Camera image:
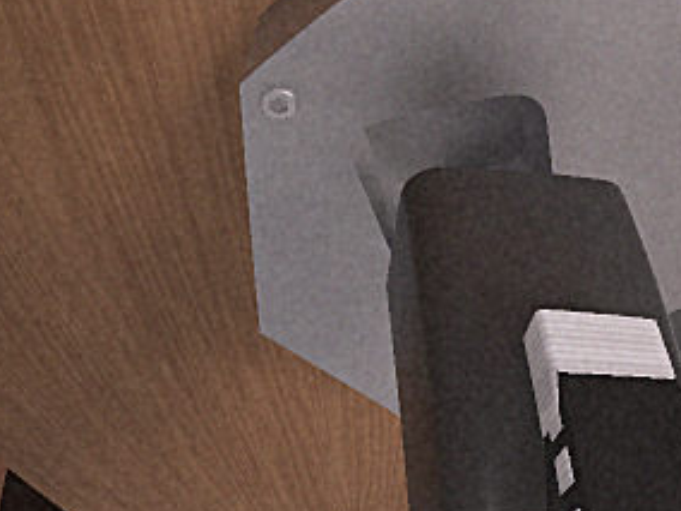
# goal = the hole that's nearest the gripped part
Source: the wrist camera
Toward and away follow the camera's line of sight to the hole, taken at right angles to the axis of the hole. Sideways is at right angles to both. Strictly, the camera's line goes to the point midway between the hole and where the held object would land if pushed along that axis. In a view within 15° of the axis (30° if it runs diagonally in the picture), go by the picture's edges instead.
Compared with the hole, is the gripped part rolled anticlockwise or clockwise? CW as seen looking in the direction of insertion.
clockwise
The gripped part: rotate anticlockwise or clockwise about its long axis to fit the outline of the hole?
anticlockwise
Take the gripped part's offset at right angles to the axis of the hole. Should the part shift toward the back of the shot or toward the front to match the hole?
Toward the back
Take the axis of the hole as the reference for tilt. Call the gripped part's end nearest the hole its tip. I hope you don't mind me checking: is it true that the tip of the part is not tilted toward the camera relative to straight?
No
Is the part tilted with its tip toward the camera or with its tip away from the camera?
It's tilted 8.8° with its tip toward the camera.
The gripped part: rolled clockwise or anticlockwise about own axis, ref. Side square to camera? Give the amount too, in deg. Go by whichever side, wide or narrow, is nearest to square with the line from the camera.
clockwise, 23.0 deg
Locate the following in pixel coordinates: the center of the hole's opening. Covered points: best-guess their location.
(460, 184)
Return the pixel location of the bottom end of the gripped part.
(498, 244)
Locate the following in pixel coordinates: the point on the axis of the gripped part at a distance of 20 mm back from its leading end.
(521, 346)
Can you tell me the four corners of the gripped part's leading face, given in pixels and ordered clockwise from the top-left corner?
(404, 165), (634, 183), (558, 302), (383, 301)
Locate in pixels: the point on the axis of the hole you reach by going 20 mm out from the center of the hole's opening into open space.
(476, 250)
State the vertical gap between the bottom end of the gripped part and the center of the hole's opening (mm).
23 mm
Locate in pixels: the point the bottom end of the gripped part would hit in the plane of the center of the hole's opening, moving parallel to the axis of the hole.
(476, 166)
